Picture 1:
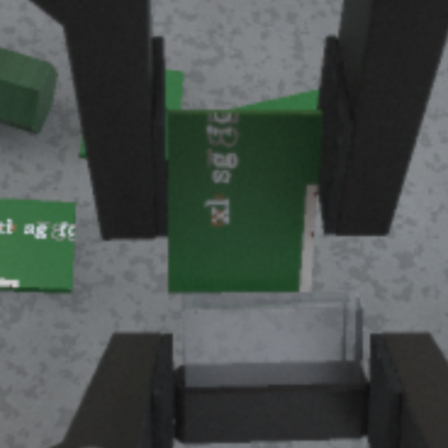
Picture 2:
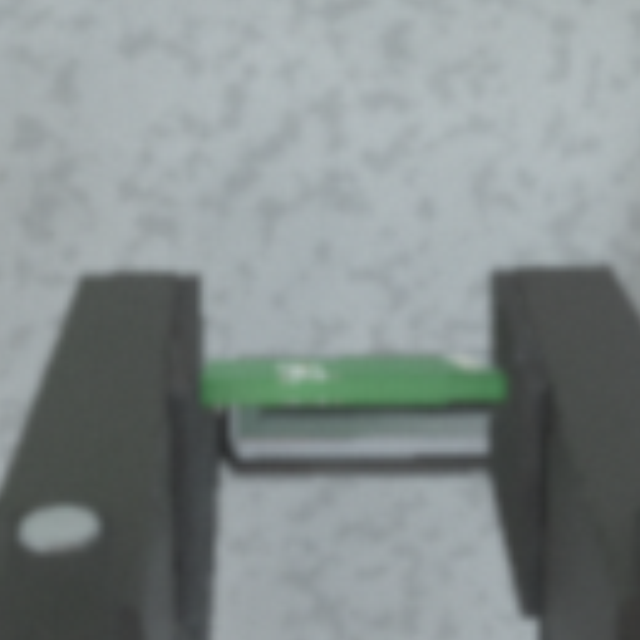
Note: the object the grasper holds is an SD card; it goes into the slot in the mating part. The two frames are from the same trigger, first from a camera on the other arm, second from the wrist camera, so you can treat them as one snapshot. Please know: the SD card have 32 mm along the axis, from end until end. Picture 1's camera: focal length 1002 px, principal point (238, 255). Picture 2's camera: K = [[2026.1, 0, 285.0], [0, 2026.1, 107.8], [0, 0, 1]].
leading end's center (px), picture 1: (239, 290)
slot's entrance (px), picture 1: (271, 299)
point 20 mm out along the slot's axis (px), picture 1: (273, 183)
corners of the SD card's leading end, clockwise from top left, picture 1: (168, 287), (308, 286), (310, 292), (168, 293)
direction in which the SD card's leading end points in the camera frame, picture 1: [-0.03, 0.88, 0.48]
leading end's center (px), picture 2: (336, 369)
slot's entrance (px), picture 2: (393, 396)
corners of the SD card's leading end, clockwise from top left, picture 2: (208, 359), (464, 356), (464, 378), (209, 382)
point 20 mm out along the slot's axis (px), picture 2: (405, 367)
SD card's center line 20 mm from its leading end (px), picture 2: (347, 381)
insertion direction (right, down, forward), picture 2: [0.00, 0.26, 0.97]
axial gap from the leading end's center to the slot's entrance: 1 mm
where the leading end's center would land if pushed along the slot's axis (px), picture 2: (336, 370)
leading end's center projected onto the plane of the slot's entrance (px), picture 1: (239, 295)

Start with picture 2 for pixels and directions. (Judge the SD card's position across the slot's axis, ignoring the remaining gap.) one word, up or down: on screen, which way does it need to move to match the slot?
down

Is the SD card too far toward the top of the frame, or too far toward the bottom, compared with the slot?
Too far toward the top

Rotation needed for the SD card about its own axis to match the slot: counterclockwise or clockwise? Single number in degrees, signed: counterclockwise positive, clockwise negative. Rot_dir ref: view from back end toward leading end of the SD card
0

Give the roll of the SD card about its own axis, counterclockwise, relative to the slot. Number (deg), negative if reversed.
0

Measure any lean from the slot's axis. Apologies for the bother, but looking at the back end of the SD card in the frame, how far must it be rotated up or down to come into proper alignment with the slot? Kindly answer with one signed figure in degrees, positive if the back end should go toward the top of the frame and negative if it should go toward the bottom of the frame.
+11°

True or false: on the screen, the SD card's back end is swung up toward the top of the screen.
False
